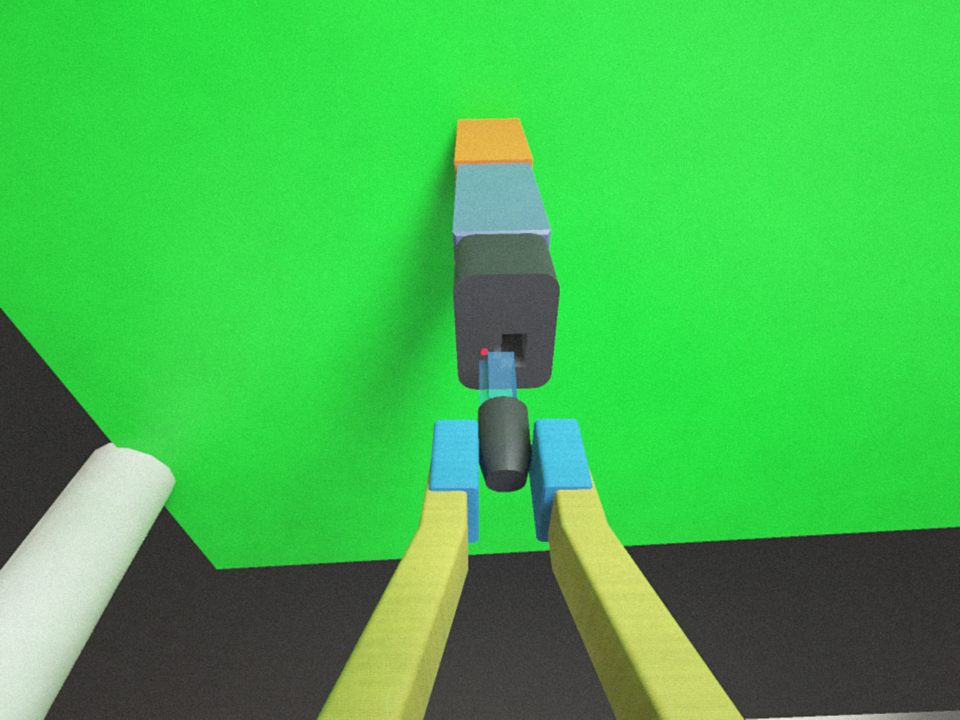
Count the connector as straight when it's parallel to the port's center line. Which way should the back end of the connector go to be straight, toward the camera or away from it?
Toward the camera, by 9°.
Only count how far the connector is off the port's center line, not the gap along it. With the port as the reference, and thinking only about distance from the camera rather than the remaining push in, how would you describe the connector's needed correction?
Further from the camera
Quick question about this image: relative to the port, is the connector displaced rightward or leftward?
It's displaced leftward.
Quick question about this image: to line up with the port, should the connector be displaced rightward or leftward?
It should be displaced rightward.
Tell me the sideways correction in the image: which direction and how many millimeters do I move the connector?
Right, 4 mm
